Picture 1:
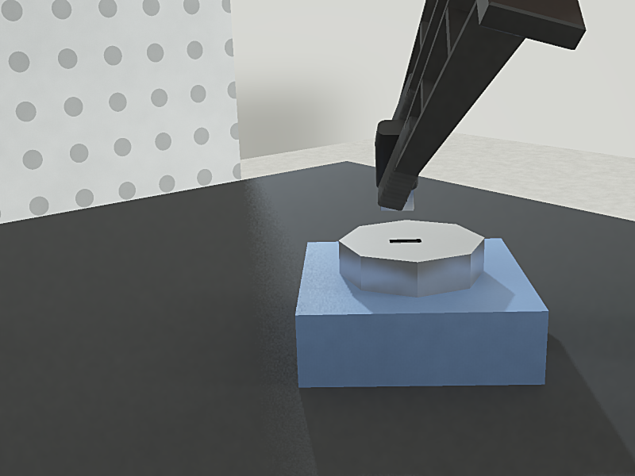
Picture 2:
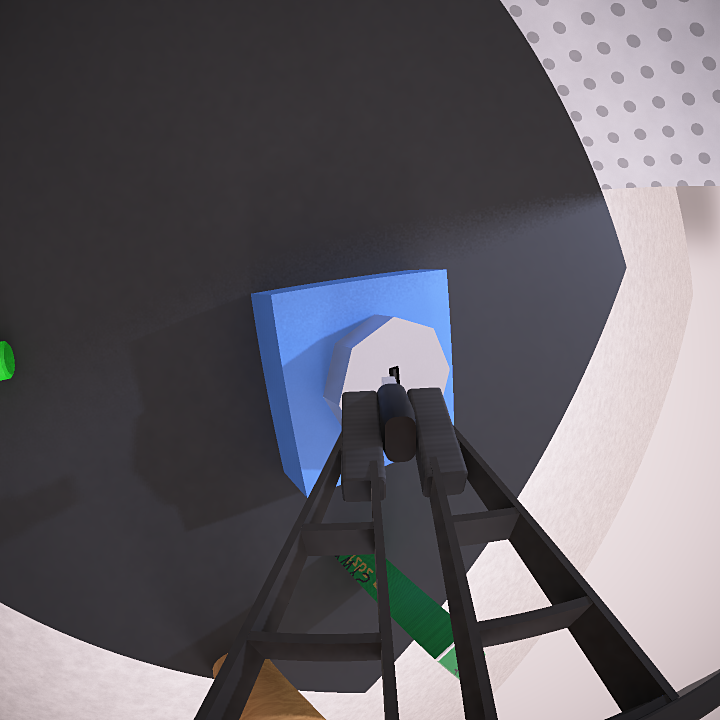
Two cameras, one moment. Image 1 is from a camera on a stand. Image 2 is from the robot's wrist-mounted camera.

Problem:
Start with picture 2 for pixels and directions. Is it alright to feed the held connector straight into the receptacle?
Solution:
No. Swing the held connector's tail end 14 degrees toward the top of the picture and 28 degrees away from the viewer, pivoting on its tip. Twist it 4 degrees anticlockwise, as seen from its tail end. Shift the held connector 5.0 mm toward the top of the picture and 15.6 mm away from the viewer. Then slide it straight in.
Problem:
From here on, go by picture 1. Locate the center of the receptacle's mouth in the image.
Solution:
(405, 241)
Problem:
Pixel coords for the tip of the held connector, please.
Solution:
(397, 206)
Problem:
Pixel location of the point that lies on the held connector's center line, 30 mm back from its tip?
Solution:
(396, 144)
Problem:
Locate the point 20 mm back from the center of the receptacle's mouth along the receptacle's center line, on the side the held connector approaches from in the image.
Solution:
(405, 191)
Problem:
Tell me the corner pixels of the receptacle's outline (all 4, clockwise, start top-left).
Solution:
(389, 239), (420, 238), (421, 242), (389, 243)
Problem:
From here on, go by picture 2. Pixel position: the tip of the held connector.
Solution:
(388, 393)
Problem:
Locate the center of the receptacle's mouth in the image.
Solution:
(394, 381)
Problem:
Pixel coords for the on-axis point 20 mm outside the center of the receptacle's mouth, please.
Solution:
(427, 393)
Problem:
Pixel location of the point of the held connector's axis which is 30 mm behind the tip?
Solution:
(397, 428)
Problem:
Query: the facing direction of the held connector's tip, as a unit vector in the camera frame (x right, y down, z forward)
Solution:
[-0.02, -0.24, 0.97]
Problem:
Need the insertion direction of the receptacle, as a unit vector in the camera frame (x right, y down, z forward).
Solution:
[-0.53, -0.17, 0.83]
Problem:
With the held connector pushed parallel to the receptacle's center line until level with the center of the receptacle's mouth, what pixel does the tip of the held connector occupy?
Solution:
(360, 381)
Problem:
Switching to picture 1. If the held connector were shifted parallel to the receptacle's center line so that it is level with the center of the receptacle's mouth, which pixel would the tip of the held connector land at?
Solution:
(397, 253)
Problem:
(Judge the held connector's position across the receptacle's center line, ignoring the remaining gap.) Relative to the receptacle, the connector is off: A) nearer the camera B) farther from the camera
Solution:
A
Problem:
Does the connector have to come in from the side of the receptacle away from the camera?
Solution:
No
